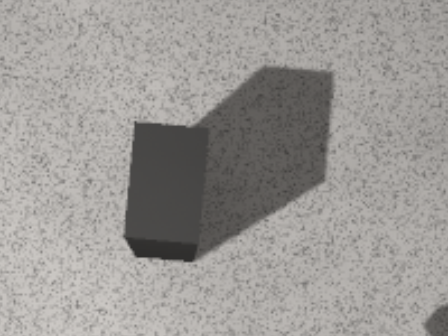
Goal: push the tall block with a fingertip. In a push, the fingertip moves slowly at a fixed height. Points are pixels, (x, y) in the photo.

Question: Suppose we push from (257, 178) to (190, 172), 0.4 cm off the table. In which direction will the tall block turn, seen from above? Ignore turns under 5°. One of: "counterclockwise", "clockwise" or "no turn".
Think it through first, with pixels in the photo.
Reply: In the photo, it goes mostly left.
The center of mass is at (167, 200). Projected to the push's height, it's at (168, 214).
The push's line passes above the center of mass.
Pushing left, above the center of mass, turns it counterclockwise.
Answer: counterclockwise
